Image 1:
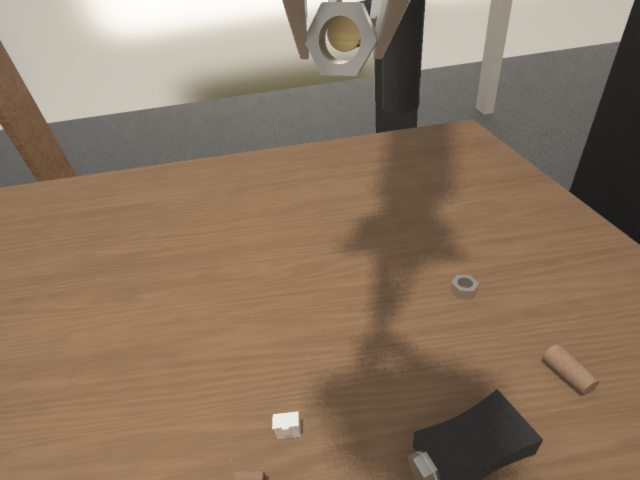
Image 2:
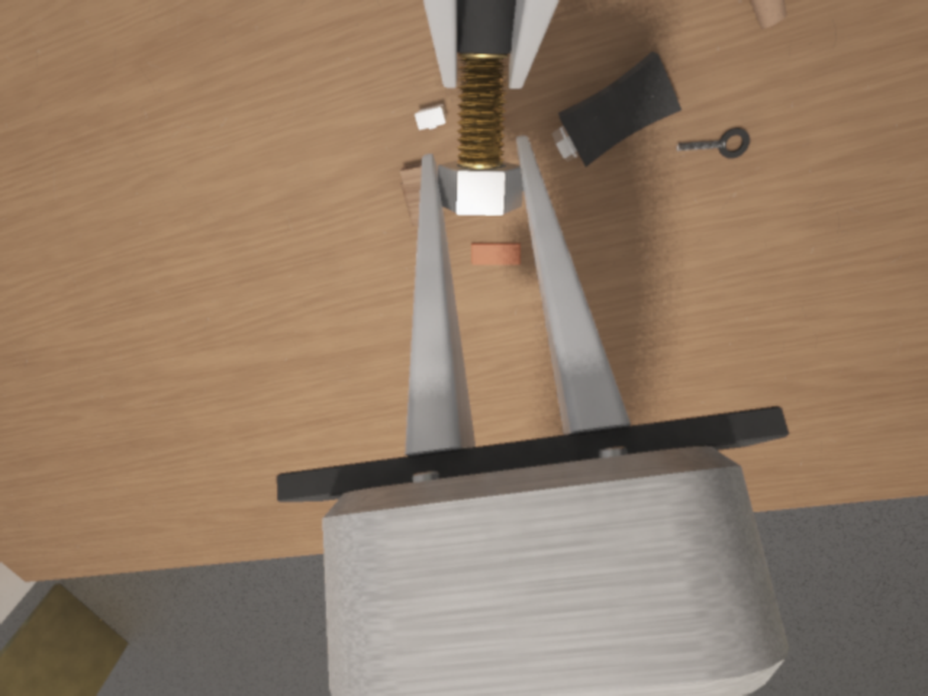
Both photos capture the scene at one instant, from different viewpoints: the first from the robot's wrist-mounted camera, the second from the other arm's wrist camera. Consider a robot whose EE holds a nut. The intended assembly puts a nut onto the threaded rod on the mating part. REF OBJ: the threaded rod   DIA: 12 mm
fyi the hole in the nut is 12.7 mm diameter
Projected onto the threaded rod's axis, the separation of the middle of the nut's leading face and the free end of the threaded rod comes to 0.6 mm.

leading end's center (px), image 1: (344, 38)
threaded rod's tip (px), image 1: (344, 32)
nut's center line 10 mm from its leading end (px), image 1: (339, 40)
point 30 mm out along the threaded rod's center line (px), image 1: (326, 42)
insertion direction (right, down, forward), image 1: [0.21, -0.55, 0.81]
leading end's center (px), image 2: (481, 165)
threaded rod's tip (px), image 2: (480, 164)
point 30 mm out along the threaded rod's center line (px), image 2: (477, 275)
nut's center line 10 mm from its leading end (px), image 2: (479, 205)
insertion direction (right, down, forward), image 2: [0.01, -0.87, -0.50]
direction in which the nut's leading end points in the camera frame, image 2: [0.02, -0.89, -0.45]
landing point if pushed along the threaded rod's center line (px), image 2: (481, 162)
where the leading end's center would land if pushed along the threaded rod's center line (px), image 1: (344, 38)
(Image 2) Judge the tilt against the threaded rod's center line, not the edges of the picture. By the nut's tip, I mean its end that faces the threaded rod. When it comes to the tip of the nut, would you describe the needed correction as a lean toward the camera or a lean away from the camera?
Toward
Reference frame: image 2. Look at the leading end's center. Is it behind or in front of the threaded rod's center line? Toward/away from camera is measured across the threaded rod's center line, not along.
behind
